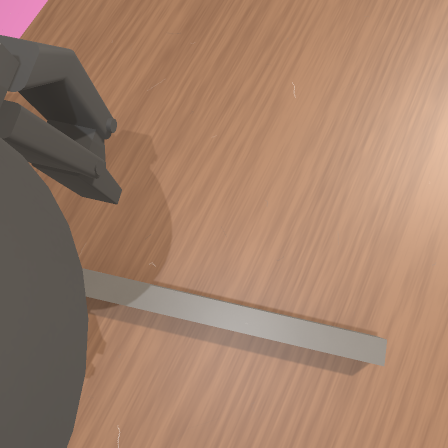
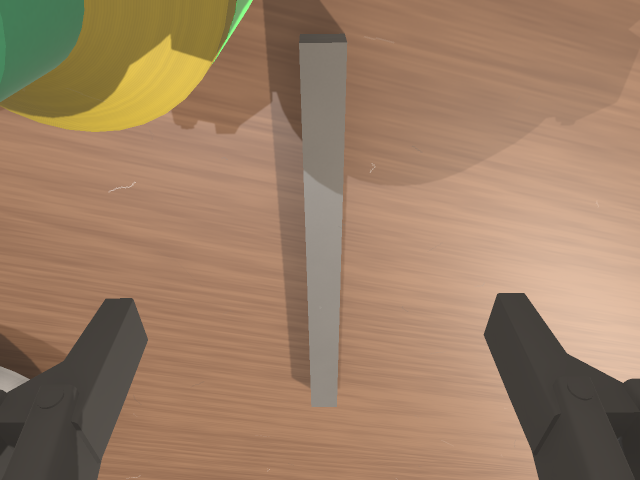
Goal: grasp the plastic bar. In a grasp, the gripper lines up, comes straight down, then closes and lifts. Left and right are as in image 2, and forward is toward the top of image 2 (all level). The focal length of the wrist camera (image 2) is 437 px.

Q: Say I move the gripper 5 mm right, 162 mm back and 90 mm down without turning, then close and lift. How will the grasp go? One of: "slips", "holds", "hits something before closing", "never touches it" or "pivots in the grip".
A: holds

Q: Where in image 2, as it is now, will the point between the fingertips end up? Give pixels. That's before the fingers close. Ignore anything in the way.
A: (323, 387)

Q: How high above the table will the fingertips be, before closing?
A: 3 mm

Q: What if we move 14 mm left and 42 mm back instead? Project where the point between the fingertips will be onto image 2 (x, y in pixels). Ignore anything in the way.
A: (272, 409)

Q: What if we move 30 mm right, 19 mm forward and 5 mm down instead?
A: (440, 247)

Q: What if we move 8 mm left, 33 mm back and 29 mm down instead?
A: (293, 319)

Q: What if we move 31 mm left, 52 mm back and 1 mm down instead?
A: (223, 424)

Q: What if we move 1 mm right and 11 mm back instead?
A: (320, 344)
